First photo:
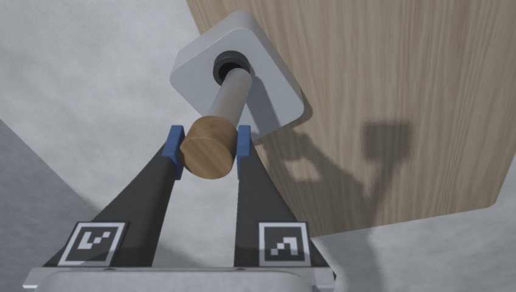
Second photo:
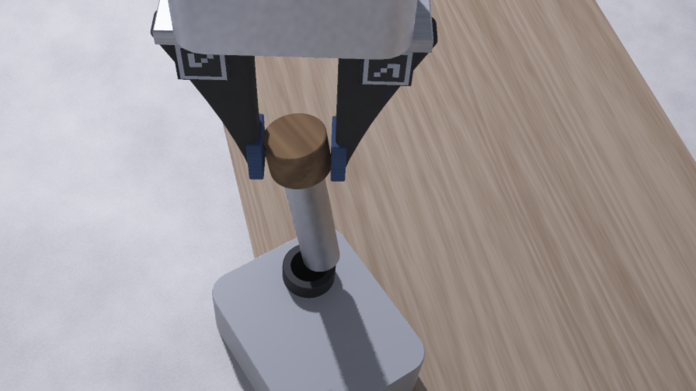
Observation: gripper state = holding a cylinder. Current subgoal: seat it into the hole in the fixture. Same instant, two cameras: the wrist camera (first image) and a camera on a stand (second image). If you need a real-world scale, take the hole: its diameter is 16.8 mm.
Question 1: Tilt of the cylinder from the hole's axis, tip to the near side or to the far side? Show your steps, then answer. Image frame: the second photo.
Tip at (321,257)
50 mm back along its center line: (305,184)
If it were straight, that would be at (326,192)
The difference has a component of 8.3 px to the far side
At about 2.08 px/mm, that's 8.3 / 2.08 = 4.0 mm
Its rear end leans asin(4.0 / 50) = 5° that way, so its tip points to the near side
=> near side
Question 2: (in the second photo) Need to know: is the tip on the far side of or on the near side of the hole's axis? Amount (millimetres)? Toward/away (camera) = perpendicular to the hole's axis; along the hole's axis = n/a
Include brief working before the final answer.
The second photo: tip at (321,257), hole at (309,265)
The first photo: tip at (239,79), hole at (231,73)
Let g be the gap along the axis, d the offset away from the second photo's camera, and s the offset to the right in the second photo
s ≈ 5.3 mm
In the second photo it looks 3.9 mm out along the axis: 0.5 g + 0.87 d - 0.01 s = 3.9
In the first photo it looks 3.2 mm out along the axis: 0.5 g - 0.86 d - 0.07 s = 3.2
Solving: g = 7.5 mm, d = 0.2 mm
=> 0.2 mm to the far side
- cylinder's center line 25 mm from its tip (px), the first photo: (231,99)
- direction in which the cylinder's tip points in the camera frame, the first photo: [0.14, -0.61, 0.78]
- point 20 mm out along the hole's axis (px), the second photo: (310,242)
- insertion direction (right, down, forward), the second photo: [-0.07, 0.57, 0.82]
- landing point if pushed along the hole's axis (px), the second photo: (320,265)
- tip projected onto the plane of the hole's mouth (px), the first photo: (239,73)
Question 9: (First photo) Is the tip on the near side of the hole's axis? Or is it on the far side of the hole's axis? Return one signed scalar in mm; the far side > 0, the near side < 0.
-0.5
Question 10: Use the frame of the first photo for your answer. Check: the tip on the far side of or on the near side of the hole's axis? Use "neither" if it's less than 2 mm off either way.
neither
